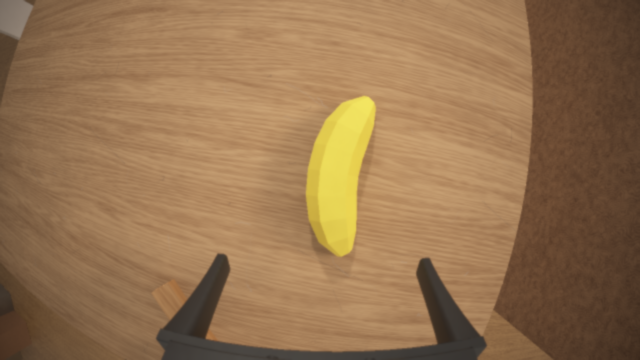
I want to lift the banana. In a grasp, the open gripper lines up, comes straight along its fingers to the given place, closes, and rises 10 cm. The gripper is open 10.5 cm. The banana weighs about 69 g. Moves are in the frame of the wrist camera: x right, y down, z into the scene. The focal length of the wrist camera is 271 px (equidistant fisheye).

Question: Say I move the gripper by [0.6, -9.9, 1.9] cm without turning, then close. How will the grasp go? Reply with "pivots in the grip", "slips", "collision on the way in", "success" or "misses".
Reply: misses
